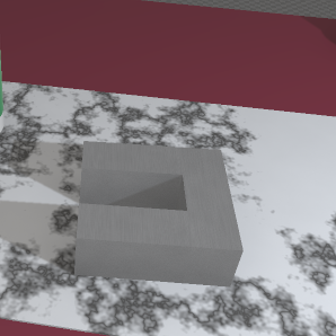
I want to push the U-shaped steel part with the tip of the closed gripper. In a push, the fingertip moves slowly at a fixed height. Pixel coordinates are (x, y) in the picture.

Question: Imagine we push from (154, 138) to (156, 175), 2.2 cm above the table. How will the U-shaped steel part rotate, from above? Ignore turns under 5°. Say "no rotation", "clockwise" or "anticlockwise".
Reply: no rotation
